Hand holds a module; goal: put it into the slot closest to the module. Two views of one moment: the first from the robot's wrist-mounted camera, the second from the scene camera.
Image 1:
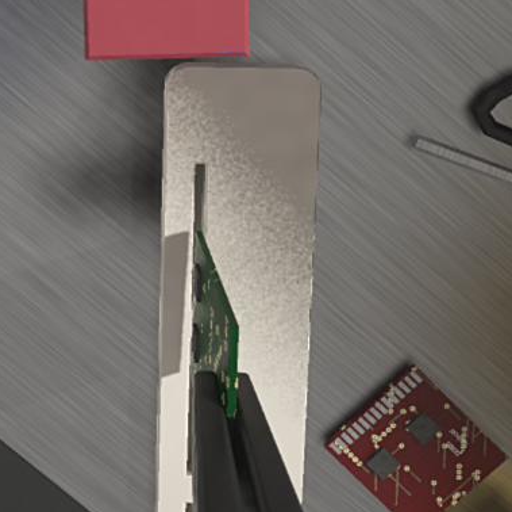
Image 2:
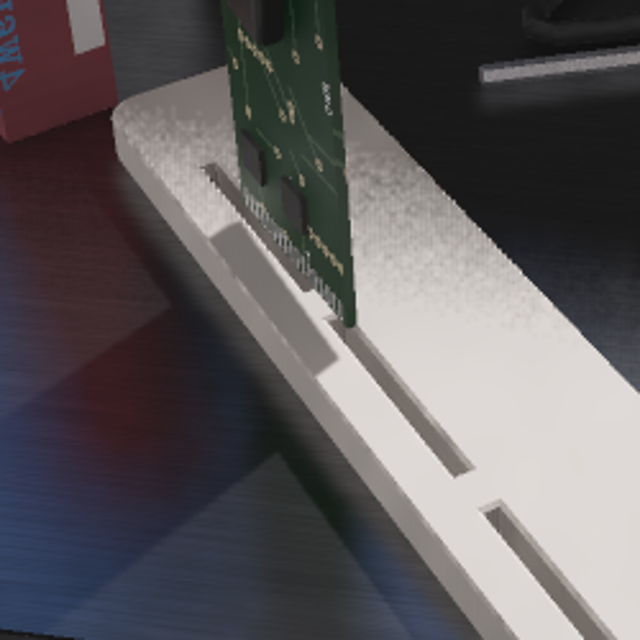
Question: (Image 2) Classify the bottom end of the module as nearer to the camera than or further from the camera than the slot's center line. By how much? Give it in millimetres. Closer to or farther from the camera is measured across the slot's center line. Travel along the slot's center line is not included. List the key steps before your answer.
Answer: Image 2: tip at (297, 261), slot at (257, 221)
Image 1: tip at (195, 303), slot at (198, 238)
Let g be the gap along the axis, d the offset away from image 2's camera, and s the offset to the right in image 2
s ≈ 5.3 mm
In image 2 it looks -6.5 mm out along the axis: 0.8 g + 0.61 d - 0.01 s = -6.5
In image 1 it looks 14.7 mm out along the axis: 0.33 g - 0.73 d + 0.59 s = 14.7
Solving: g = 3.0 mm, d = -14.5 mm
Answer: 14.5 mm nearer

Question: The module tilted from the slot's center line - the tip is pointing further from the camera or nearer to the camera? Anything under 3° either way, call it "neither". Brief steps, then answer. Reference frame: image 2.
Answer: If it were straight, the module would be seen about 52° from end-on
It's seen about 53° from end-on
Its back end leans 53 - 52 = 1° further from the camera, so its tip points nearer to the camera
Answer: neither

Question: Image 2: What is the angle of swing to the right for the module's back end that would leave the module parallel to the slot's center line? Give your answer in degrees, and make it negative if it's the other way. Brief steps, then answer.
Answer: Tip at (297, 261)
30 mm back along its center line: (281, 88)
If it were straight, that would be at (281, 91)
The difference has a component of 1.1 px to the right
At about 7.26 px/mm, that's 1.1 / 7.26 = 0.2 mm
Its back end leans asin(0.2 / 30) = 0° that way
Answer: 0

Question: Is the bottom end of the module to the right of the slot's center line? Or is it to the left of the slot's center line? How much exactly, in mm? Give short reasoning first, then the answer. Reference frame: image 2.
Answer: Tip at (297, 261), slot at (257, 221)
Gap along the axis ≈ 2.9 mm
Pushed straight in, it lands at (299, 276)
Its miss has a component of 35.6 px to the right
Scale that way ≈ 6.67 px/mm
Offset = 35.6 / 6.67 = 5.3 mm
Answer: 5.3 mm right

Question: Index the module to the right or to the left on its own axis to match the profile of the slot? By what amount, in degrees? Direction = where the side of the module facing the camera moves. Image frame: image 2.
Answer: 1° right
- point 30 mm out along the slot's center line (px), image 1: (212, 286)
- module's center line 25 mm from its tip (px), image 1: (208, 350)
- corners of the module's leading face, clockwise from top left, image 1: (195, 230), (201, 230), (196, 374), (189, 374)
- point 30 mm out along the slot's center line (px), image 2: (239, 56)
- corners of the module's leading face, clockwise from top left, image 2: (242, 202), (252, 198), (357, 326), (347, 329)
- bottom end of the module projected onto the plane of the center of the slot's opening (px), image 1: (194, 298)

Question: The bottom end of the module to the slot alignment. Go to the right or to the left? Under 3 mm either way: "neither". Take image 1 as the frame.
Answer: right
